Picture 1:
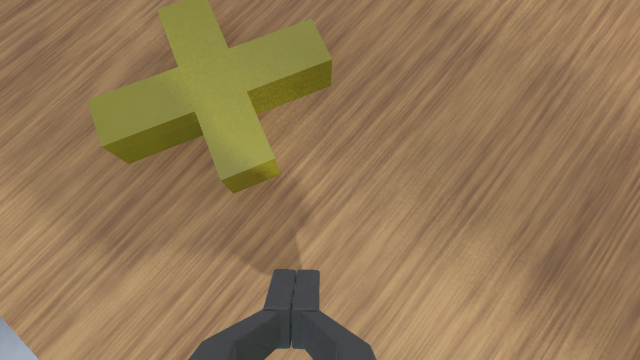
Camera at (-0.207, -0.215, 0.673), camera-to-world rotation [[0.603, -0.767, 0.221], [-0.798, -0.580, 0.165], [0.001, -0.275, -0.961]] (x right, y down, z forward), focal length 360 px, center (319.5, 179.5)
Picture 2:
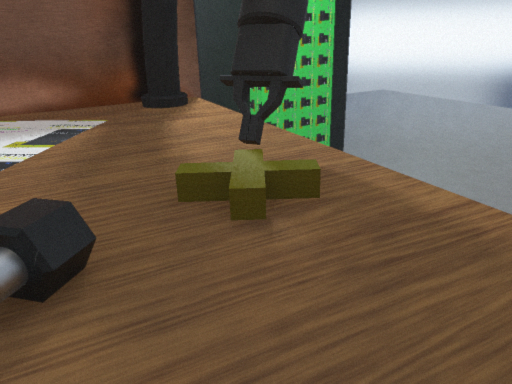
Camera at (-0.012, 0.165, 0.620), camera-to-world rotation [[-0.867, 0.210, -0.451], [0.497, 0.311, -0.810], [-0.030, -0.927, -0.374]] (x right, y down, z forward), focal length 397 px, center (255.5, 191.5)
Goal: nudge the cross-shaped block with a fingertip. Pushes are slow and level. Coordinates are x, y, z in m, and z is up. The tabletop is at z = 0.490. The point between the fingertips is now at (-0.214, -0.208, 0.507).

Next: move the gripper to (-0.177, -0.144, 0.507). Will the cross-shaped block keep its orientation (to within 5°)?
Yes.

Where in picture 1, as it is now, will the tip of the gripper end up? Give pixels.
(240, 142)

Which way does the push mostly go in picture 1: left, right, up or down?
up
